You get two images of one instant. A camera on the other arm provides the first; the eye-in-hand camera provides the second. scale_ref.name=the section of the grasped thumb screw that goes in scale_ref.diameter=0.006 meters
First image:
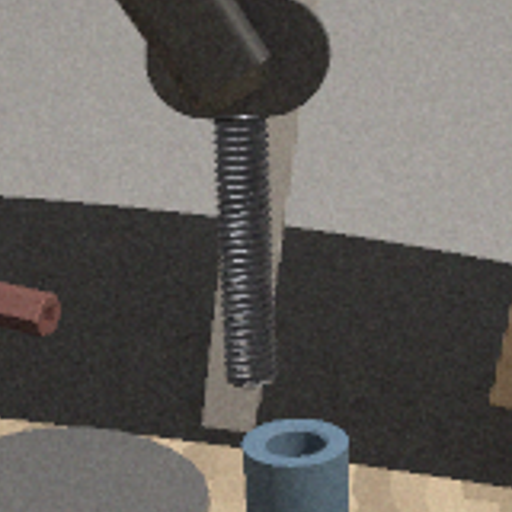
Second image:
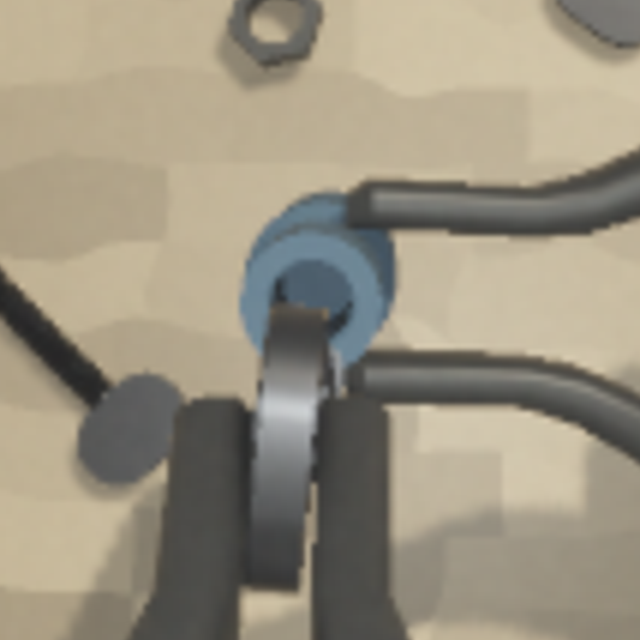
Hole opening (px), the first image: [295, 441]
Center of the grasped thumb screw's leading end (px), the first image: [251, 379]
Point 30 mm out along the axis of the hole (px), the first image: [288, 189]
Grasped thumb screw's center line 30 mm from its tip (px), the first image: [240, 115]
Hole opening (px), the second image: [310, 304]
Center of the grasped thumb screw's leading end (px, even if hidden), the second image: [309, 371]
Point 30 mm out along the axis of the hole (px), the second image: [293, 347]
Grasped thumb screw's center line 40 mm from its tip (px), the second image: [282, 460]
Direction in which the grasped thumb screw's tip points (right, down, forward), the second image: [0.01, -0.17, 0.99]
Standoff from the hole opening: 8 mm
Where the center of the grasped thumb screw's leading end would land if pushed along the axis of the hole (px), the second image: [313, 358]
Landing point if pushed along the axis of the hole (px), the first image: [255, 443]
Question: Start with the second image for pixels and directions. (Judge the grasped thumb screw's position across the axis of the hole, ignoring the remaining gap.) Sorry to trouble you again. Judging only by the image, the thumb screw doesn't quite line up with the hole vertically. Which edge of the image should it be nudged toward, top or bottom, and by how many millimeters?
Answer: Top, 5 mm
